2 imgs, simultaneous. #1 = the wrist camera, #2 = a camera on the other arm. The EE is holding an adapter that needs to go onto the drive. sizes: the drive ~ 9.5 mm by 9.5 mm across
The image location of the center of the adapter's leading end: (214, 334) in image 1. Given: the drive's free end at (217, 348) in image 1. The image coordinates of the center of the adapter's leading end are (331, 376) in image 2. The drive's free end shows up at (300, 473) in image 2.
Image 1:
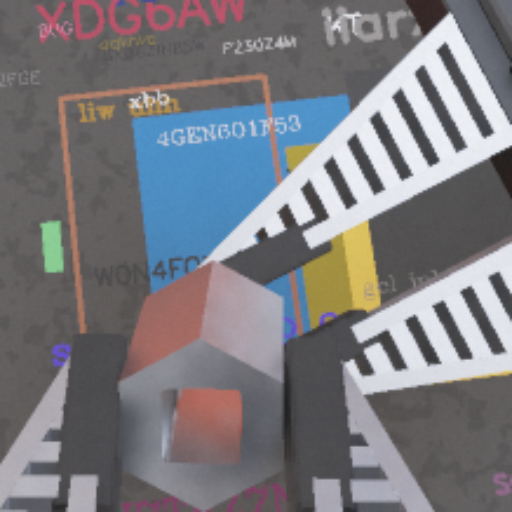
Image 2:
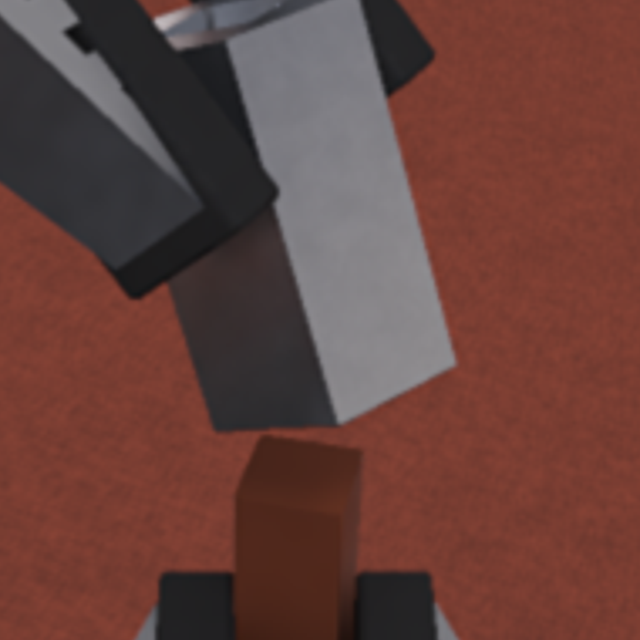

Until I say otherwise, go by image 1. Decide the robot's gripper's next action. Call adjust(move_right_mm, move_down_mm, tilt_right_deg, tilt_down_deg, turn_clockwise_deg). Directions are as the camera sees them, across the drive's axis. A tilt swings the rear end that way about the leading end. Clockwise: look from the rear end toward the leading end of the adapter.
adjust(0.7, 2.3, 4, -21, -13)
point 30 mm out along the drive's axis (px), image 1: (222, 352)
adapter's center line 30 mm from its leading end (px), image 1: (202, 422)
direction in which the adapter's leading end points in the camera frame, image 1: [0.04, -0.23, 0.97]
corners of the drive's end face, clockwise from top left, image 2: (260, 433), (364, 449), (342, 515), (232, 497)
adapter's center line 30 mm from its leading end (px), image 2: (229, 28)
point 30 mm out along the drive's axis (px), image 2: (309, 164)
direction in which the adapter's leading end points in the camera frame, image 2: [0.27, 0.91, 0.32]
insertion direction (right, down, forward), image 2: [-0.02, 0.84, 0.54]
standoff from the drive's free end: 10 mm
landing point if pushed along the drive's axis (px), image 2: (327, 476)
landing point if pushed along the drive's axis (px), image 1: (213, 333)
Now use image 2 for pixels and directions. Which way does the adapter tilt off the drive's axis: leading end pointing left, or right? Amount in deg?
right, 17.2°
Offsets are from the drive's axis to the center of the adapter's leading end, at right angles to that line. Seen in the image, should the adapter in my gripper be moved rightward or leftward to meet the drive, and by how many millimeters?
Leftward, 2 mm
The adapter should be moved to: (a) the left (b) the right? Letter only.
a
